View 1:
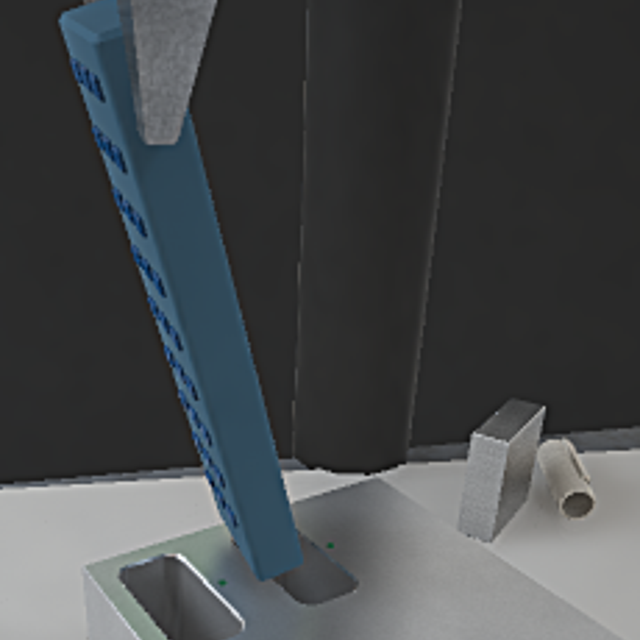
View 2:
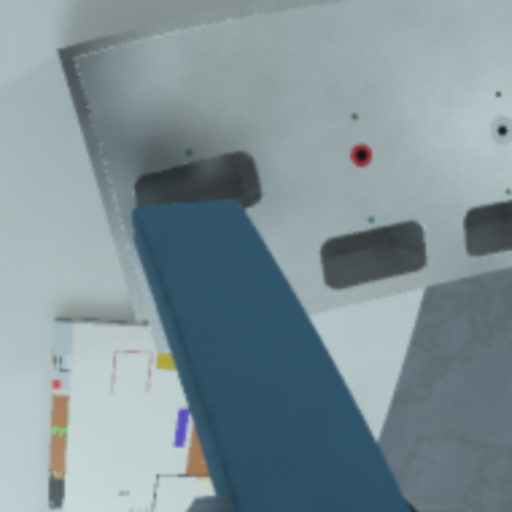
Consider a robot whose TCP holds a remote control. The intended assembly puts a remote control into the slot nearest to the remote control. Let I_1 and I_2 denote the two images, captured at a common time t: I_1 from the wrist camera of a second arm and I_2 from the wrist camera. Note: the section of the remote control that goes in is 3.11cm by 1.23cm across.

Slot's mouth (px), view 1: [292, 559]
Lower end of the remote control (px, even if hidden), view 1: [260, 538]
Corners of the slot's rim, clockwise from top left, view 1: [227, 535], [281, 518], [363, 586], [305, 607]
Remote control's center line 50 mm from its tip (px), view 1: [211, 372]
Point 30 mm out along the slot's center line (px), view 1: [298, 453]
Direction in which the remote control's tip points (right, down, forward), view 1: [0.23, 0.76, 0.61]
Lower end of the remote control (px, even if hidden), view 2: [185, 219]
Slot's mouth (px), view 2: [198, 191]
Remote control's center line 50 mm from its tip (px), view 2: [235, 324]
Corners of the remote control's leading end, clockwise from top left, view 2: [135, 207], [235, 200], [233, 230], [135, 238]
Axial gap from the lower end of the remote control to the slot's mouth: 5.0 mm
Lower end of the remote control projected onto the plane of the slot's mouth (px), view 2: [183, 215]
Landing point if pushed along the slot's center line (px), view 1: [259, 554]
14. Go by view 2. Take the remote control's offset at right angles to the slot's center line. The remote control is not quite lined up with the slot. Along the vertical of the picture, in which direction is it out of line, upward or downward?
Downward
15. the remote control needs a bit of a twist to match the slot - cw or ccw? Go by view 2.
ccw
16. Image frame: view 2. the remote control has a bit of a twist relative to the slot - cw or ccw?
cw
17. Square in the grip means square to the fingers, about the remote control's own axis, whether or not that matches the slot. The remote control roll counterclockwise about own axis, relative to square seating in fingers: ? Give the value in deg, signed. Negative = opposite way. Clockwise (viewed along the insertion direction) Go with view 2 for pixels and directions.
3
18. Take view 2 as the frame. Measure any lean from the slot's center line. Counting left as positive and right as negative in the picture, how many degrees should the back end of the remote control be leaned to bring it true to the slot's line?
6°
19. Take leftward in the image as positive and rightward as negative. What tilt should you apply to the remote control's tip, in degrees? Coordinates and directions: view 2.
-6°
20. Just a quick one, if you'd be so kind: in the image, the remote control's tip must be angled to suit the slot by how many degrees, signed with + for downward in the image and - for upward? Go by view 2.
+16°
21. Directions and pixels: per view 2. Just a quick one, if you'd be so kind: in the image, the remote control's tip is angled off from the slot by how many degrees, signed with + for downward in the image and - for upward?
-16°
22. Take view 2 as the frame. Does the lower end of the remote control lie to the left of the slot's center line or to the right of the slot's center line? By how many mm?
Left, 4.1 mm
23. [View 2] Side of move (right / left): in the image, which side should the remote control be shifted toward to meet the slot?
Right
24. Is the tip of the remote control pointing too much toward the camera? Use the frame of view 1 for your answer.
No
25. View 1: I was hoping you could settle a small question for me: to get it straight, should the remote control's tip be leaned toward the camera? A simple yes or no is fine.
Yes
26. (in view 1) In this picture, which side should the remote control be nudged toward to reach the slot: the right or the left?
It should be nudged toward the right.
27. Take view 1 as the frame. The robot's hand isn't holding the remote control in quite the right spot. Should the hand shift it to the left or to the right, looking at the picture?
It should shift it to the right.
